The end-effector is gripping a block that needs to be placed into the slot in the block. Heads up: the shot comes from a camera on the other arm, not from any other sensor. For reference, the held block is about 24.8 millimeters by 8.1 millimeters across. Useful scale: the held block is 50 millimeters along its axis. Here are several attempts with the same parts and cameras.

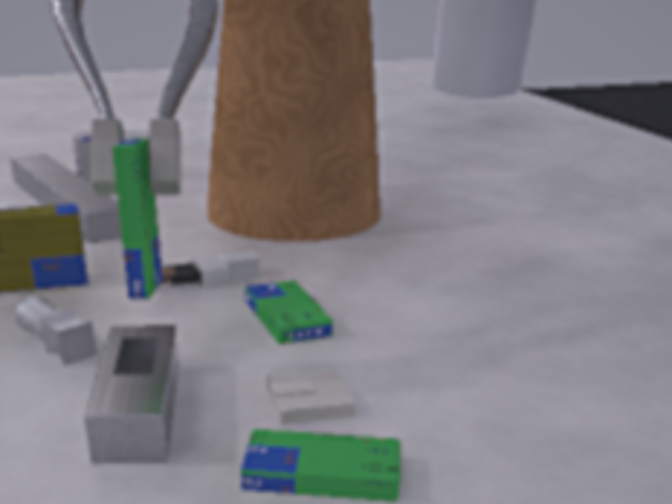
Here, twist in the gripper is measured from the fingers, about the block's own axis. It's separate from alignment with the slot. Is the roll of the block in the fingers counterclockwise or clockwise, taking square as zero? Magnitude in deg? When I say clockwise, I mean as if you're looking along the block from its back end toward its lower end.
clockwise, 5°
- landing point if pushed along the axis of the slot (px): (151, 340)

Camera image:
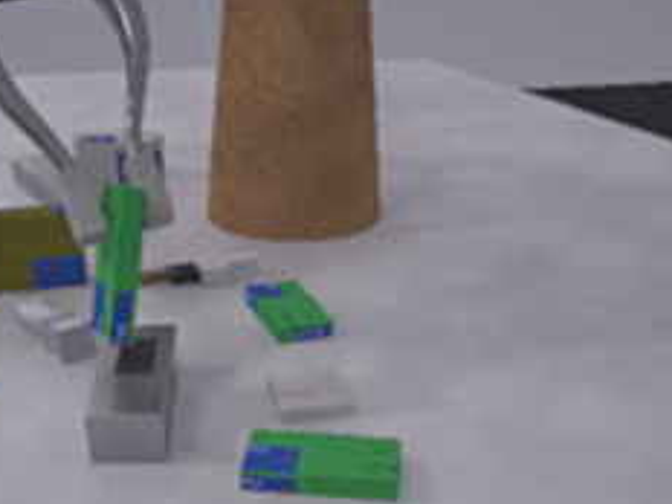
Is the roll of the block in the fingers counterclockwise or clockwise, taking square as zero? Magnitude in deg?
counterclockwise, 3°
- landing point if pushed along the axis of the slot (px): (114, 366)

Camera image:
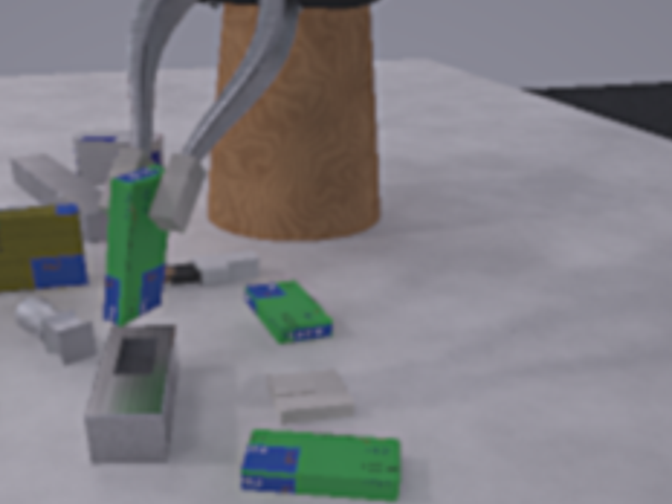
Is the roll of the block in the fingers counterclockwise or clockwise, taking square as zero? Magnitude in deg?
0°
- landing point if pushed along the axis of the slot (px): (136, 346)

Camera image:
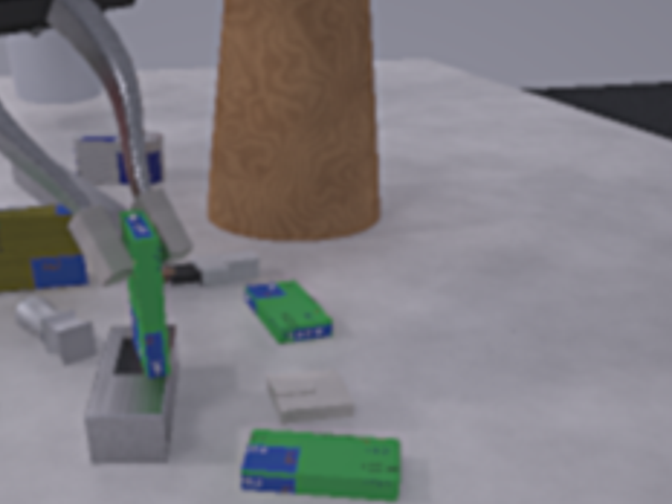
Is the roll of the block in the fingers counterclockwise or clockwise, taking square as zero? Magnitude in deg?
clockwise, 25°
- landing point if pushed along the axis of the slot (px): (152, 362)

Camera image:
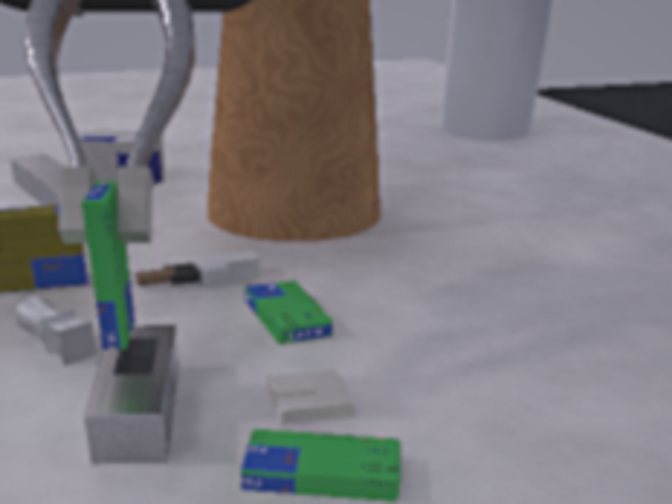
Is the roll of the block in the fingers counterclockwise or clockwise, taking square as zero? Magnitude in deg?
0°
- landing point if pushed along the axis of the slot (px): (122, 358)

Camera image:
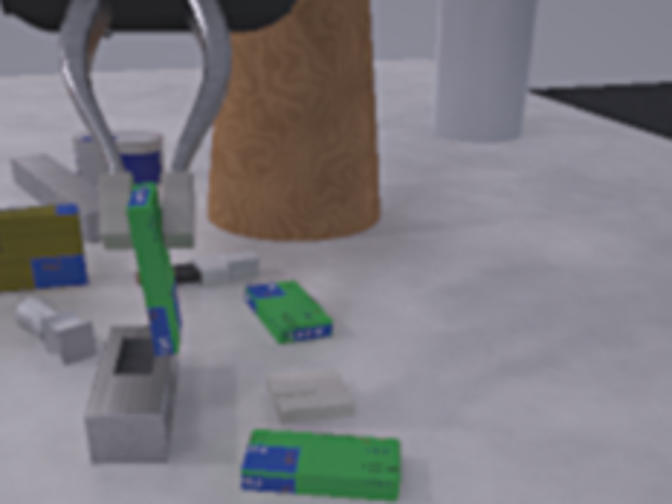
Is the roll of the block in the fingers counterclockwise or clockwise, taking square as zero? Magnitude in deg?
0°
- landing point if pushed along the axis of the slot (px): (171, 365)

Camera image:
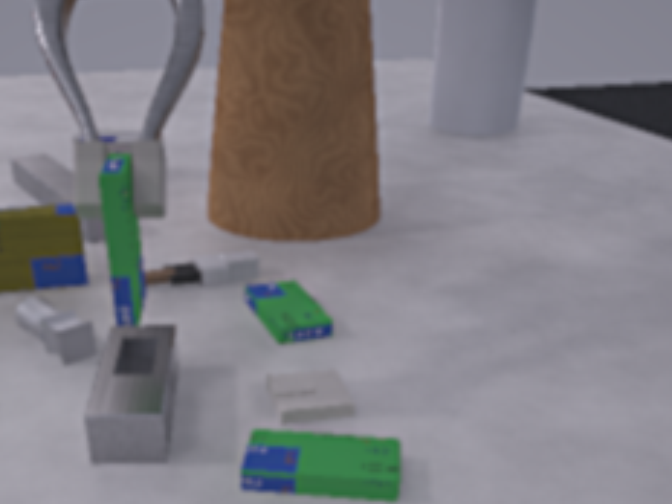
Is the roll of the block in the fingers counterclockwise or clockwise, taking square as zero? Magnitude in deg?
0°
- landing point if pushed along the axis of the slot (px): (136, 355)

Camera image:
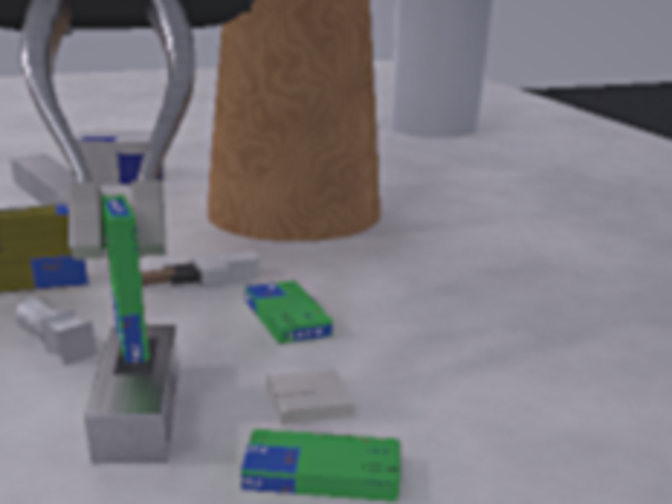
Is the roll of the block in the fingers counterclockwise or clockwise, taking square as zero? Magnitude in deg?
counterclockwise, 10°
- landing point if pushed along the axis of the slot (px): (133, 359)
